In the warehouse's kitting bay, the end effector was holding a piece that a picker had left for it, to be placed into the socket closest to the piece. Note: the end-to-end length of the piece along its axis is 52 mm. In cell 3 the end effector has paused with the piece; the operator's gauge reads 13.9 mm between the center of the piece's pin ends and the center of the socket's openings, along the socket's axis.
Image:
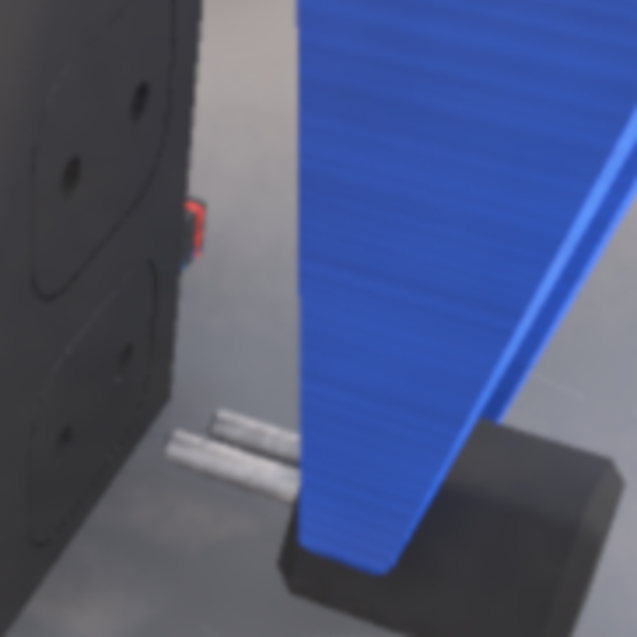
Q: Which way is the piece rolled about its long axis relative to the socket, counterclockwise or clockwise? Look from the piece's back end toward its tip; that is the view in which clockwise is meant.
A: clockwise

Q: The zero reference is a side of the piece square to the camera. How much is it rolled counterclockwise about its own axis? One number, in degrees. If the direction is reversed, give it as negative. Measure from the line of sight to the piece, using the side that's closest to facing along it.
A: 14

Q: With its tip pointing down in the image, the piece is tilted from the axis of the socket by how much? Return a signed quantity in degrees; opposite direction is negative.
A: 0

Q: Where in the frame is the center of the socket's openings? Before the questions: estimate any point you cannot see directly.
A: (94, 402)

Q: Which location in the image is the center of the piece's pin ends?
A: (191, 434)

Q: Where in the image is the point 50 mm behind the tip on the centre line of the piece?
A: (580, 566)

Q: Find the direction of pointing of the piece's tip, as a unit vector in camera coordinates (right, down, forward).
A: [-0.87, -0.30, 0.39]

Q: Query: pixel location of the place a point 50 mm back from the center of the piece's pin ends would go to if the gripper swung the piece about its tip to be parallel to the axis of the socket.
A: (580, 566)

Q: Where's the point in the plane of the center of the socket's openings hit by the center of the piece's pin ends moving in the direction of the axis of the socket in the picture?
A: (95, 401)
